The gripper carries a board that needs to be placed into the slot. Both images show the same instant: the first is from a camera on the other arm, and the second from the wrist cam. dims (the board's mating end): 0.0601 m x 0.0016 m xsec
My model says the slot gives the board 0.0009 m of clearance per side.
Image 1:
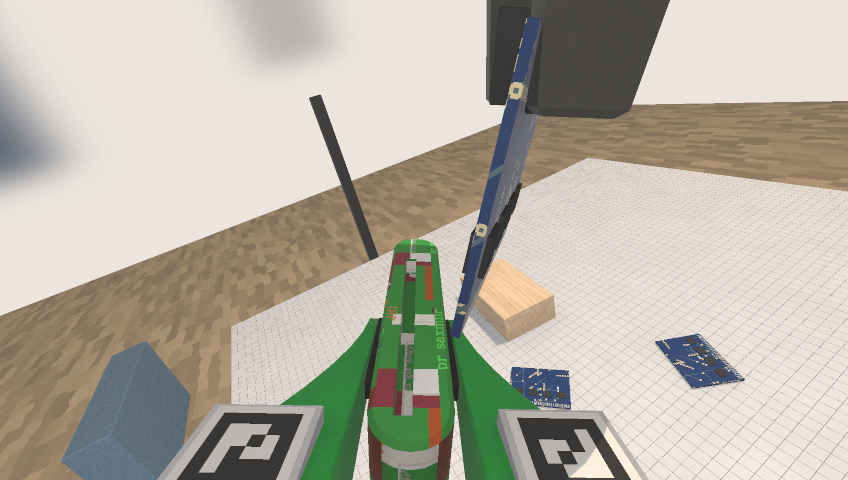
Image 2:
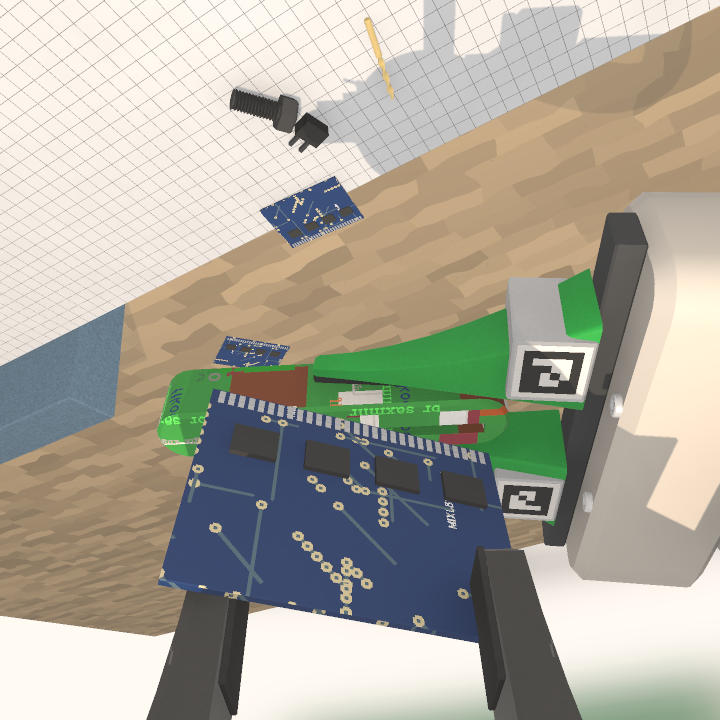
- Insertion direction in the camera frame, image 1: [-0.04, 0.92, 0.39]
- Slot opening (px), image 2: (357, 434)
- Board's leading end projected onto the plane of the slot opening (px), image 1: (481, 314)
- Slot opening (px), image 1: (408, 311)
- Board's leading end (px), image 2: (355, 424)

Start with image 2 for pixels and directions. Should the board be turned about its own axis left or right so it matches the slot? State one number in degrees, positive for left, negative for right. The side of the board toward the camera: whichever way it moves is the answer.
21

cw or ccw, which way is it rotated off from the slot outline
cw
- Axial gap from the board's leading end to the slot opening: 13.5 mm
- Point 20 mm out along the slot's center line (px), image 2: (358, 502)

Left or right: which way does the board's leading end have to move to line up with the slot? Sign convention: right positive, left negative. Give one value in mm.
0.4

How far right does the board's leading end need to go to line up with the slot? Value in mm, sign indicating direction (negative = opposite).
0.4
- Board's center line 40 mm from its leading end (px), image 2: (355, 586)
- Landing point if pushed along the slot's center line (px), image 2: (354, 379)

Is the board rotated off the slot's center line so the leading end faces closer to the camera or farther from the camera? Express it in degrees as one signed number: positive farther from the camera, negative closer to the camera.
7

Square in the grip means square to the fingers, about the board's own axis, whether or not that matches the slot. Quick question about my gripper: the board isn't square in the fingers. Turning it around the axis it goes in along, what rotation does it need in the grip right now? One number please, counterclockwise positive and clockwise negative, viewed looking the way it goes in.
18°
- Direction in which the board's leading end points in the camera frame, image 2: [0.00, -0.58, 0.82]
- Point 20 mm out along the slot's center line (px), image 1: (410, 240)
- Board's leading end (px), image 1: (486, 267)

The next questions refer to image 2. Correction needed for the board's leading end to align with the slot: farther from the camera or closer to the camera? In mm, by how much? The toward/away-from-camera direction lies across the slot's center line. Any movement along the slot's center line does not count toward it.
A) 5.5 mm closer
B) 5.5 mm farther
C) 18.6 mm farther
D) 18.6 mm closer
C

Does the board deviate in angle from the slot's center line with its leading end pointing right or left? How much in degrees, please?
Right, 1 deg
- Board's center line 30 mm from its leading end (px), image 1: (520, 141)

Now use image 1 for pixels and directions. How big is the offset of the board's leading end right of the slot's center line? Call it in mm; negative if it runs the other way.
18.6

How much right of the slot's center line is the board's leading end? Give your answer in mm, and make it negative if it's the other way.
18.6
